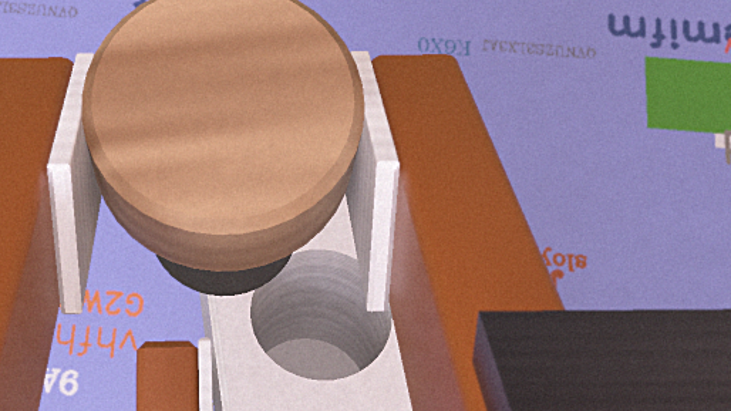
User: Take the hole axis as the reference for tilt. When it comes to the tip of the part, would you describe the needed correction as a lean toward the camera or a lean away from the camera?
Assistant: Toward
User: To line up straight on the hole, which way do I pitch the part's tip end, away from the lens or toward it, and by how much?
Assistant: Toward the lens, 8°
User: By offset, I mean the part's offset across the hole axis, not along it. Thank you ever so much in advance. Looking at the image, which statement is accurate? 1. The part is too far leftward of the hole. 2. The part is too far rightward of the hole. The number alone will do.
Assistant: 1
